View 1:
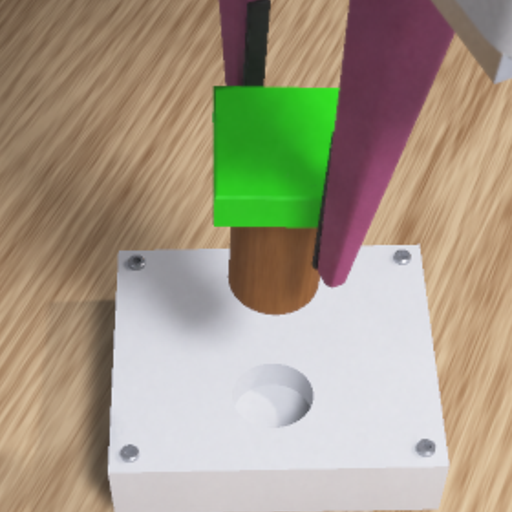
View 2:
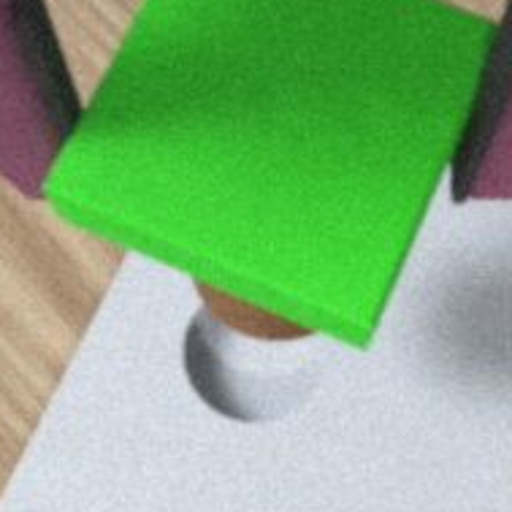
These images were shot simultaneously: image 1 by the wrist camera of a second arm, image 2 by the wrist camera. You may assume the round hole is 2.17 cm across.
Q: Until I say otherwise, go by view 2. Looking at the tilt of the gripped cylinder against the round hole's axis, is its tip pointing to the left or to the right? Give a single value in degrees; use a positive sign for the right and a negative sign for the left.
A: +6
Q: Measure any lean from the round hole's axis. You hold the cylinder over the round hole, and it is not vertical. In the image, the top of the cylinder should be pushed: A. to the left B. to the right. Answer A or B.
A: B
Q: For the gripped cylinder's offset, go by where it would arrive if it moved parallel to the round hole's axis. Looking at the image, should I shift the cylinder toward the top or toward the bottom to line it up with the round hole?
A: Shift it toward the bottom of the image.
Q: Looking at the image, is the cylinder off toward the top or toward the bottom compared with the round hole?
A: It's off toward the top of the image.
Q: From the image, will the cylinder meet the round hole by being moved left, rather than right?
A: No
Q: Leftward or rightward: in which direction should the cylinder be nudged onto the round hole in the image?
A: Rightward
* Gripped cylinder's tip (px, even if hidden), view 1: [273, 282]
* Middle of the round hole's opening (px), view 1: [272, 395]
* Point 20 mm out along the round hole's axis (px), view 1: [274, 346]
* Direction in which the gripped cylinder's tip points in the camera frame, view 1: [-0.03, 0.44, 0.90]
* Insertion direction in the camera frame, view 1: [0.02, 0.53, 0.85]
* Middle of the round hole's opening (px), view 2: [253, 352]
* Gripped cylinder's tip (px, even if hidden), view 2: [278, 257]
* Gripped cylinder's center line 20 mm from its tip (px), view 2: [278, 202]
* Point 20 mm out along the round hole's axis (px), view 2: [266, 319]
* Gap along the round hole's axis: 44.7 mm
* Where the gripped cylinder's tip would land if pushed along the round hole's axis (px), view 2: [246, 343]
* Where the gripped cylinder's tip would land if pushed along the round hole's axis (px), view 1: [270, 399]
